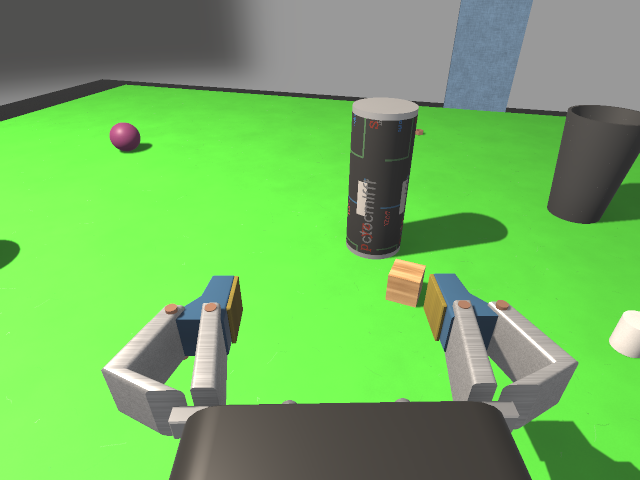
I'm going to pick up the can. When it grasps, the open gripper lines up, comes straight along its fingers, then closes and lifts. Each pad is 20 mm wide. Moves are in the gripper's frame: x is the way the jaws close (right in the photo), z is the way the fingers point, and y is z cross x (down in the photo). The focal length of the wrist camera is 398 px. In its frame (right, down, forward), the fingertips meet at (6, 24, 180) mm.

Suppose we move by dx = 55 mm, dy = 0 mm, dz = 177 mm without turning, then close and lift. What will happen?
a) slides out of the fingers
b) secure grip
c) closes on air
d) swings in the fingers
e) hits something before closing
a

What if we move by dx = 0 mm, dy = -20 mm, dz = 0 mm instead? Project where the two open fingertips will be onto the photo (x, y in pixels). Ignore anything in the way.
(236, 256) and (433, 255)
